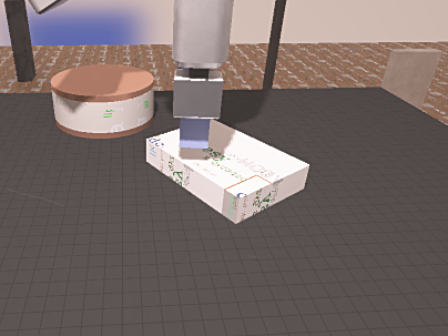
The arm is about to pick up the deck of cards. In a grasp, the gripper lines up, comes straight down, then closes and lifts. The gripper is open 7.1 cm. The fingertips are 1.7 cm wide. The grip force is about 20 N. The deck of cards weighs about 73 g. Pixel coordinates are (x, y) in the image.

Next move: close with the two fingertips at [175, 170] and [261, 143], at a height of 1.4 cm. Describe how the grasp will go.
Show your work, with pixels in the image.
Way in: clear.
The fingers overlap it by 0.3 cm from their tips.
Width at the pads: 6.2 cm
Once gripped, the pads press on it about 5° from head-on.
Weight: about 73 g
Center of mass: [222, 162], 0.0 cm horizontally from the middle of where it's gripped
The pads can hold that.
Answer: It's held firmly, and lifts cleanly.
